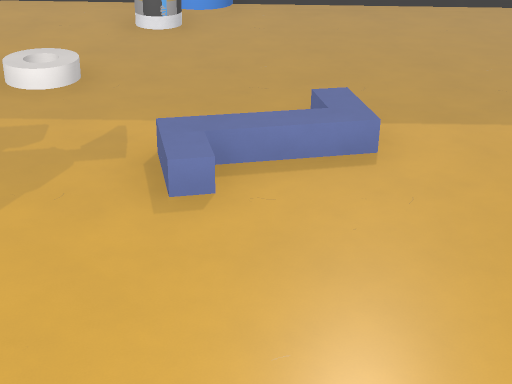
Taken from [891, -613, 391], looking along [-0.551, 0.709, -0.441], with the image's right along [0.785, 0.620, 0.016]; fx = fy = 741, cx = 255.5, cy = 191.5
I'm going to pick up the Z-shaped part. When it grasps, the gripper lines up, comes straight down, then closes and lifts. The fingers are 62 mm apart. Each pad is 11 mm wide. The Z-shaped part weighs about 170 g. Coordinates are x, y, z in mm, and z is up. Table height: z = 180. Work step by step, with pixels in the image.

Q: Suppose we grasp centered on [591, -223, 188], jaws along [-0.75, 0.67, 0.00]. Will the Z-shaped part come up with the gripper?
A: Open fingertips: [253, 127] and [268, 160]
Their height above the table: 8 mm
Way in: clear.
The fingers overlap it by 18 mm from their tips.
Width at the pads: 29 mm
Once gripped, the pads press on it head-on.
Weight: about 170 g
Center of mass: [268, 135], 6 mm horizontally from the middle of where it's gripped
The pads can hold that.
Answer: Yes.
